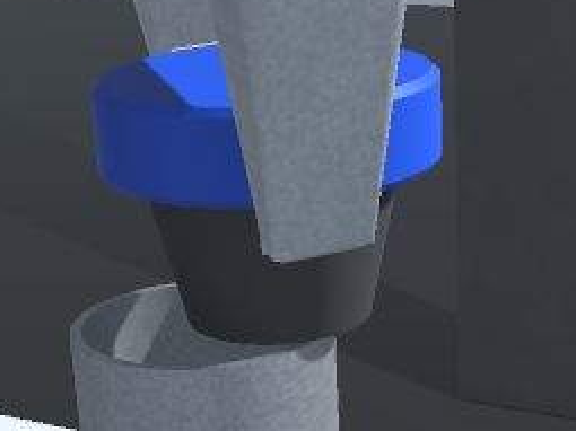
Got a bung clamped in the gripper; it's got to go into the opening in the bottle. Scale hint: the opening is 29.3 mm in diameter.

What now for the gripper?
Move the bung 9.5 mm left and 0.8 mm farther from the camera. Then push it straight in.
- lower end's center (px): [279, 313]
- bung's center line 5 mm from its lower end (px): [277, 274]
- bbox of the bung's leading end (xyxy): [189, 285, 370, 344]
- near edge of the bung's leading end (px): [283, 344]
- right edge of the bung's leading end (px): [370, 307]
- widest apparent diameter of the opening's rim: 241 px
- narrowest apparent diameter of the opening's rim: 81 px
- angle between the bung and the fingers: 4.1°
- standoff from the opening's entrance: 0.6 mm
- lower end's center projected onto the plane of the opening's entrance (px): [280, 318]
